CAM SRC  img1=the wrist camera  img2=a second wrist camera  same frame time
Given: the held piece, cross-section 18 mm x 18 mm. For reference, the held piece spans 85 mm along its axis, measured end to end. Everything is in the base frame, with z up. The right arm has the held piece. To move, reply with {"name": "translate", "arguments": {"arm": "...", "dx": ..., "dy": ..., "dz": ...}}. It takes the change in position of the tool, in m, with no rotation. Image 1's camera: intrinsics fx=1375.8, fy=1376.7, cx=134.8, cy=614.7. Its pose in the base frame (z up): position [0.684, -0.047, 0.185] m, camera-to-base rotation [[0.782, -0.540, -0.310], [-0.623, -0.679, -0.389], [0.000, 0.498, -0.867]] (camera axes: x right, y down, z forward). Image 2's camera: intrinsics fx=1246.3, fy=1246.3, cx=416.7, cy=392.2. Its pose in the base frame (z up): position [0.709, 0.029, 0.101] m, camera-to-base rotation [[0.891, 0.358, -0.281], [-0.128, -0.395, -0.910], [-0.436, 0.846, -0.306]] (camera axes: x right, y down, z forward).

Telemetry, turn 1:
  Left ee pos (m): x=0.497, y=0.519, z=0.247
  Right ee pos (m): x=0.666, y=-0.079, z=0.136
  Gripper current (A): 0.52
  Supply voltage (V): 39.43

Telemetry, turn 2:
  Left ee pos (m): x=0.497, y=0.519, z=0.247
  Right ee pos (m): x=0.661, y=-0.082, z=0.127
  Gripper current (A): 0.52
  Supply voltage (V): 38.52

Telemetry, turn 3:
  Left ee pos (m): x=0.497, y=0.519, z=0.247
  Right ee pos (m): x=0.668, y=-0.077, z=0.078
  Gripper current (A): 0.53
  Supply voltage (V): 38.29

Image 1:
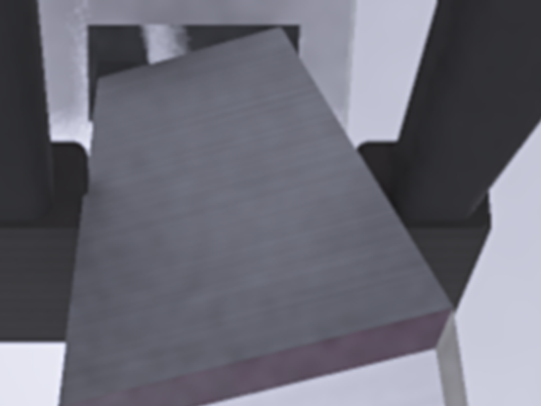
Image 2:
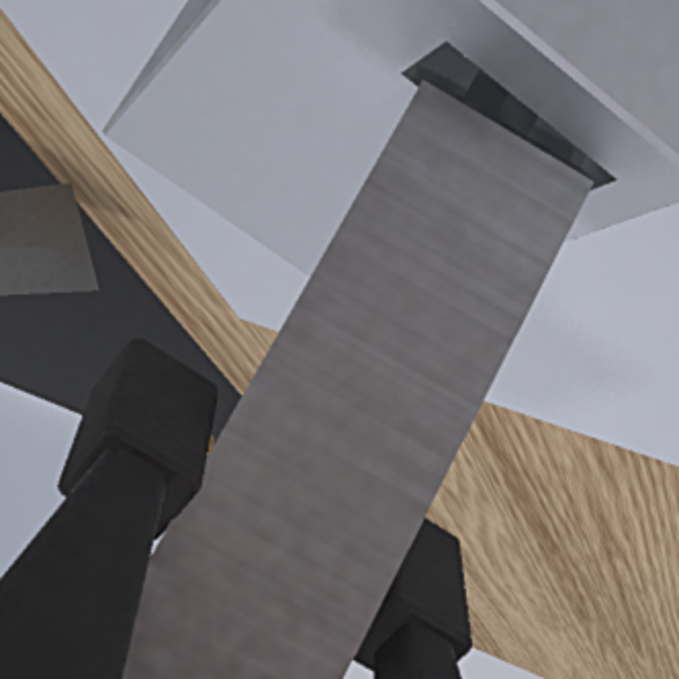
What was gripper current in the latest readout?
0.53 A
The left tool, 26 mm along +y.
{"name": "translate", "arguments": {"arm": "left", "dx": 0.000, "dy": 0.026, "dz": 0.000}}
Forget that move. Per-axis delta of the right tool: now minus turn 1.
x=0.002, y=0.002, z=-0.058
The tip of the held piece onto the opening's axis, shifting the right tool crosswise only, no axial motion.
{"name": "translate", "arguments": {"arm": "right", "dx": -0.001, "dy": 0.002, "dz": 0.000}}
